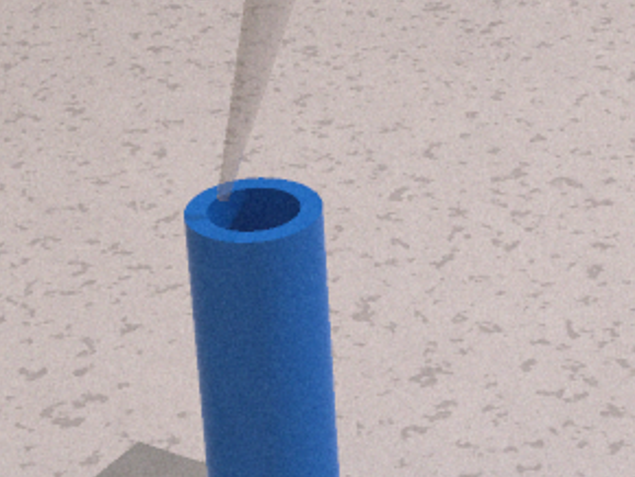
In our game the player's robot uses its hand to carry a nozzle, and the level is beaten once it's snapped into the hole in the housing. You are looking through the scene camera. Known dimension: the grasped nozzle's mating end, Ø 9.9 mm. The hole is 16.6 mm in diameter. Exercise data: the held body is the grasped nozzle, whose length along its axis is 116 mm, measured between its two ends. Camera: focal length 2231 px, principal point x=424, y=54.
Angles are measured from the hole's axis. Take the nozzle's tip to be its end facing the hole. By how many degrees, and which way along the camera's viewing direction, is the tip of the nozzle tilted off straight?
6° toward the camera

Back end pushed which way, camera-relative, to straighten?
Toward the camera.

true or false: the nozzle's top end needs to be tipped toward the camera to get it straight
true

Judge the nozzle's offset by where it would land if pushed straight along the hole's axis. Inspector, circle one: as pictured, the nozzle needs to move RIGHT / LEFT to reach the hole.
Right

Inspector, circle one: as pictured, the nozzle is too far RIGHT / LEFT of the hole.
Left

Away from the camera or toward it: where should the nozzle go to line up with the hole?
Away from it

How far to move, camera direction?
1.5 mm away from the camera.

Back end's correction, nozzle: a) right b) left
b

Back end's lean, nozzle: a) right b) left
a
